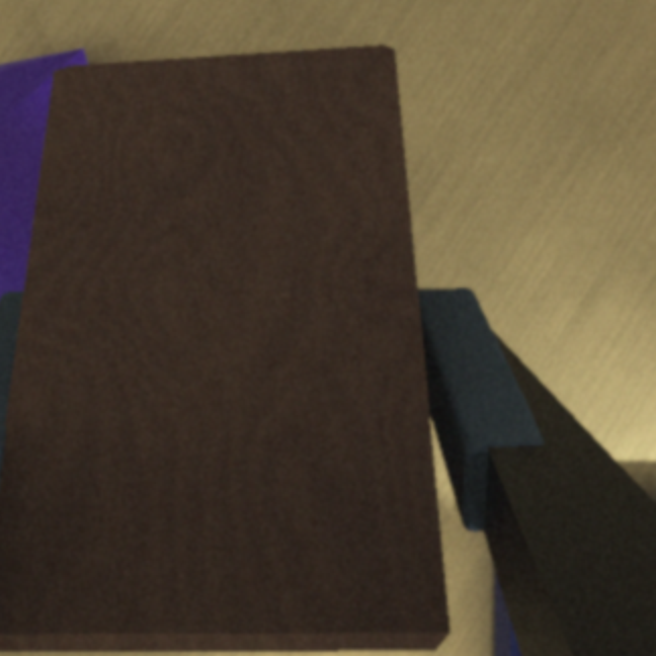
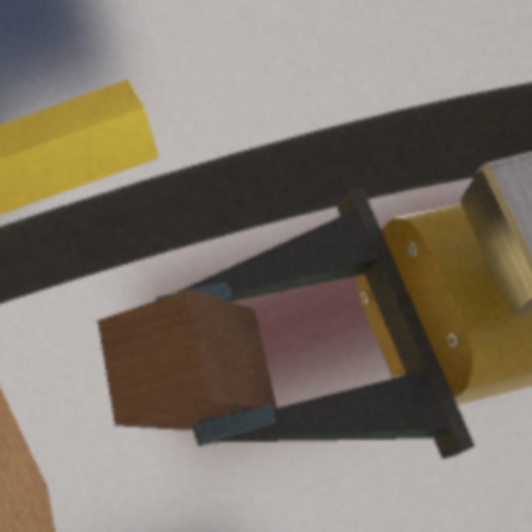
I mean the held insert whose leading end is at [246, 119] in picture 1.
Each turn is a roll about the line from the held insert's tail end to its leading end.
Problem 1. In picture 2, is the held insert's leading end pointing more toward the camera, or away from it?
toward
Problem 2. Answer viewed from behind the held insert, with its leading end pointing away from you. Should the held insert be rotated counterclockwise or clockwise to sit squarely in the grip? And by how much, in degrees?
clockwise, 7°
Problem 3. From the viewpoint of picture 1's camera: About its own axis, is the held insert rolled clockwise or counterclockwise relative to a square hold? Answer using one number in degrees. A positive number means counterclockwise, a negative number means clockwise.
7
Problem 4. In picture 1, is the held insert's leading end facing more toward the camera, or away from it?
away
